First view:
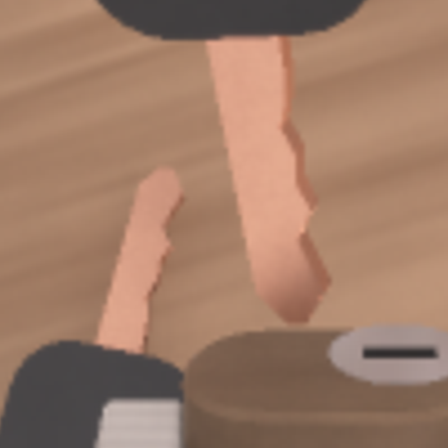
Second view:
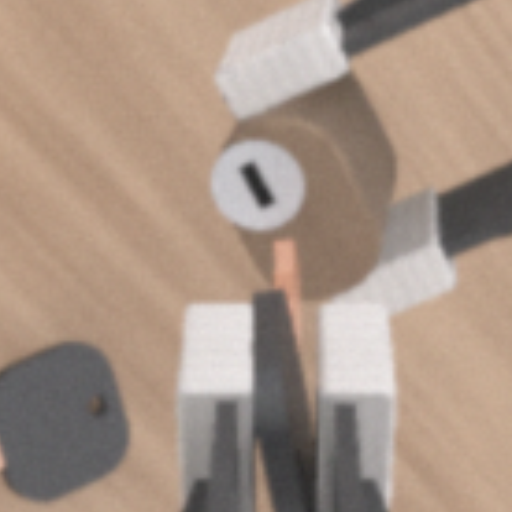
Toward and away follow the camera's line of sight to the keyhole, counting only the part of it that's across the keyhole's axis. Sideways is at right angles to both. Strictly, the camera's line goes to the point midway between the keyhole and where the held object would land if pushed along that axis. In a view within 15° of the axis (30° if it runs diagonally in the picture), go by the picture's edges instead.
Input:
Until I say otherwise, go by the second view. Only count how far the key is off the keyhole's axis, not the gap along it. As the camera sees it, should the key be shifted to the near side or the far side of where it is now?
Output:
the near side
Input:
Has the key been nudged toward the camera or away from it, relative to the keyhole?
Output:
Away from it
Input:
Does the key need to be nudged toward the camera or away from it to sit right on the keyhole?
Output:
Toward it
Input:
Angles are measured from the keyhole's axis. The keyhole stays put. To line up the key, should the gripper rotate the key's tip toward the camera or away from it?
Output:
Rotate the tip 3° away from the camera.
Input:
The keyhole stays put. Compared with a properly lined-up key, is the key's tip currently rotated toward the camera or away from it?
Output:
The tip is rotated 3° toward the camera.
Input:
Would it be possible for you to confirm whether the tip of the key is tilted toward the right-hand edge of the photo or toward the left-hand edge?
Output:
It is tilted toward the left-hand edge.
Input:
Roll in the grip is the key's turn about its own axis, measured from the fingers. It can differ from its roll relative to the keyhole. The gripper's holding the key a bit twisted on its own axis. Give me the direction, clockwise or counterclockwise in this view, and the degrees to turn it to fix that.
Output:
Clockwise, 10°
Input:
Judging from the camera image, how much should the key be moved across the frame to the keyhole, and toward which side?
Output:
7 mm toward the left
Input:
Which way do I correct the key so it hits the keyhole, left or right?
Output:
left
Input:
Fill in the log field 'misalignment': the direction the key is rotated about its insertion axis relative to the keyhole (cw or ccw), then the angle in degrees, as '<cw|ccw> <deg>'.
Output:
cw 18
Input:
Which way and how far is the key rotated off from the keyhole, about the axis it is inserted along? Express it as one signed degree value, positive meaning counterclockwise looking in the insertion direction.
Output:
-18°
